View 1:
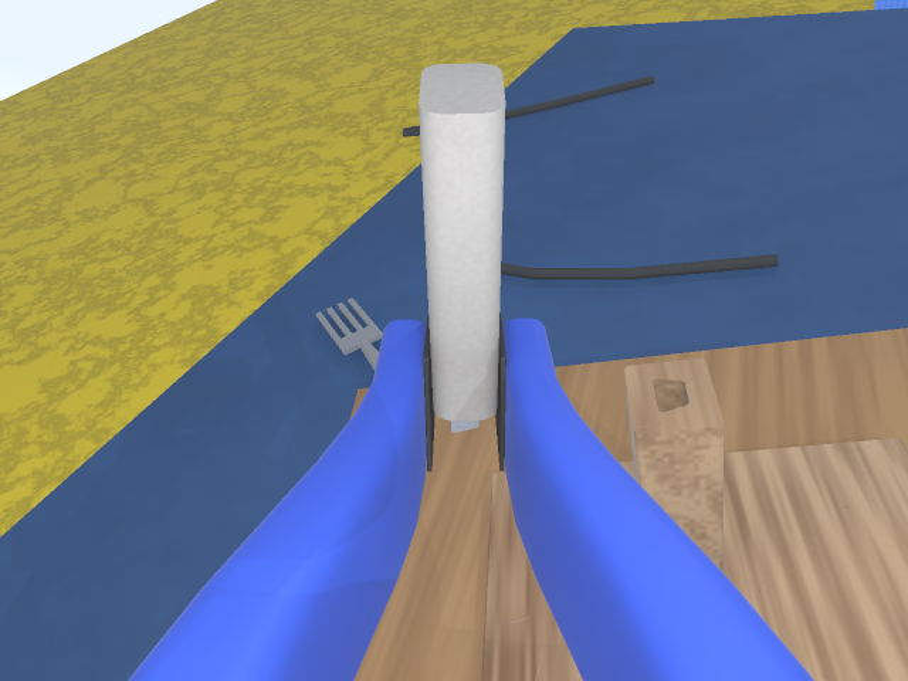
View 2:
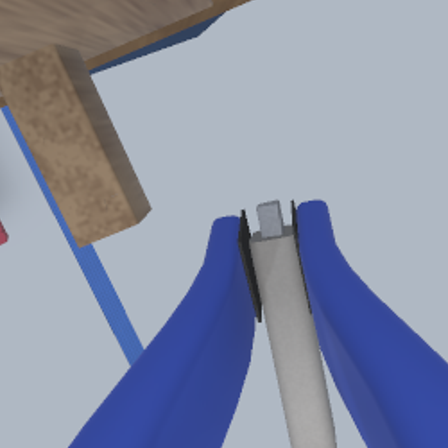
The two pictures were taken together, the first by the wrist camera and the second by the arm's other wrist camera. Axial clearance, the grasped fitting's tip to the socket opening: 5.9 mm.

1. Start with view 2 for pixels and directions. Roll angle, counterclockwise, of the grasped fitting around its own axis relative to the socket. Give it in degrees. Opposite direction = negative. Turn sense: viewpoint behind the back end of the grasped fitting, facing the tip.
3.8

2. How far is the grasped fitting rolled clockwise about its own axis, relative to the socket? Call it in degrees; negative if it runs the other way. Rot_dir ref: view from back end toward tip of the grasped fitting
-3.8

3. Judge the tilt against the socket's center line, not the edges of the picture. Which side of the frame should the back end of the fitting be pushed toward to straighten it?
Right

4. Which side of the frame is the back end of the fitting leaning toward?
Left

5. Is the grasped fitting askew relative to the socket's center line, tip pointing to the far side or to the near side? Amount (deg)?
1.6° to the far side

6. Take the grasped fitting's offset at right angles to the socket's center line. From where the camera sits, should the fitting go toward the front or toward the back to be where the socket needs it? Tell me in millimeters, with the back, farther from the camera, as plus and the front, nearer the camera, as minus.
+12.3 mm
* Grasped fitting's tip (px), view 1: [465, 415]
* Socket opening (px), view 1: [671, 393]
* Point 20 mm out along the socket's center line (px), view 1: [665, 285]
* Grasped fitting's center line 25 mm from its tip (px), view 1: [463, 279]
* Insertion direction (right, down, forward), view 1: [0.20, 0.78, 0.59]
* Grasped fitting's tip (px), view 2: [267, 203]
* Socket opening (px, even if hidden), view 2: [117, 227]
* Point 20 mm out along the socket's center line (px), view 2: [158, 312]
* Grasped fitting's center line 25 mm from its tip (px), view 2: [291, 325]
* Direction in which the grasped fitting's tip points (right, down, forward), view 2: [-0.19, -0.97, -0.17]
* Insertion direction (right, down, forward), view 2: [-0.37, -0.90, -0.22]
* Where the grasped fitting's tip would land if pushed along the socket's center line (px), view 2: [255, 175]
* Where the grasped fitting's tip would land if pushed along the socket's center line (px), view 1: [472, 443]
